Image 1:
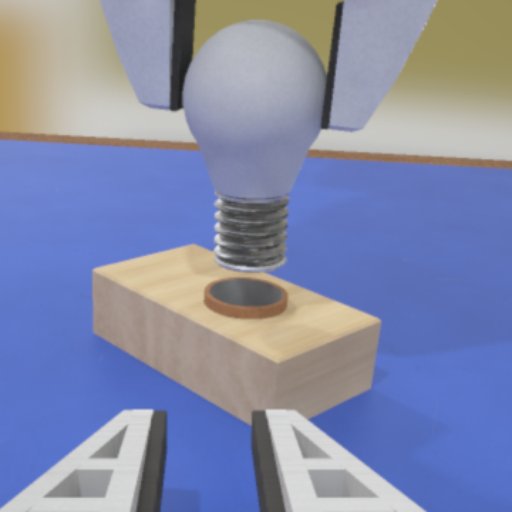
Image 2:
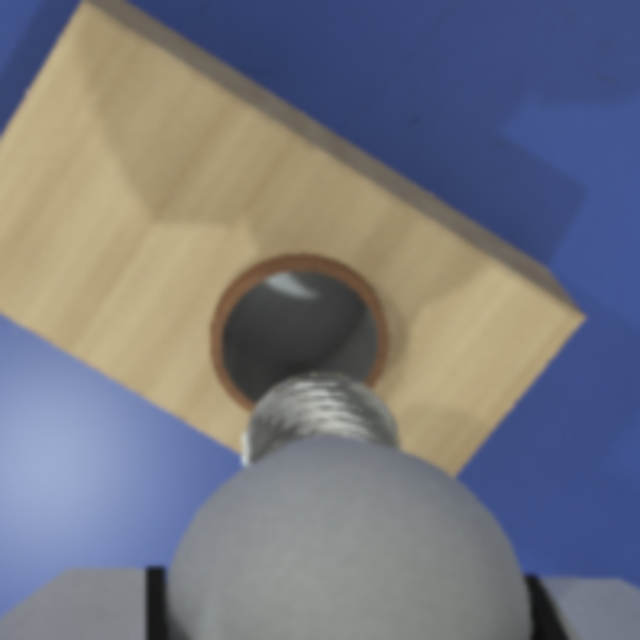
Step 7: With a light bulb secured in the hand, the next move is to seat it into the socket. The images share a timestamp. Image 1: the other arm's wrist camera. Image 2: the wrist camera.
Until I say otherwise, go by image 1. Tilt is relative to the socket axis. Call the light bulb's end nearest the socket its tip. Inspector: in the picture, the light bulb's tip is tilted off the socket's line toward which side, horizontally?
Right
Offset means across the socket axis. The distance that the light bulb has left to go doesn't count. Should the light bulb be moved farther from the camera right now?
Yes
